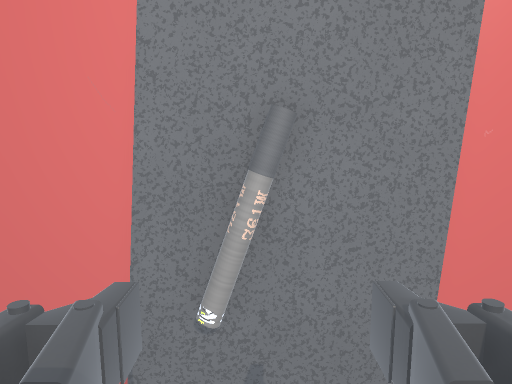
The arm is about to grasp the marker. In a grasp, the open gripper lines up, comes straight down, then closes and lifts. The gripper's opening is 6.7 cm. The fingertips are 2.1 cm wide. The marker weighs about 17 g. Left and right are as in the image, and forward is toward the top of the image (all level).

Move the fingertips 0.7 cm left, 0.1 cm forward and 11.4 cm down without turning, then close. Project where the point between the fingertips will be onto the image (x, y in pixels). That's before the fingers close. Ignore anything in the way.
(243, 221)

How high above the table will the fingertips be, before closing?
1.6 cm

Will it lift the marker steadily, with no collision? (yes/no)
no
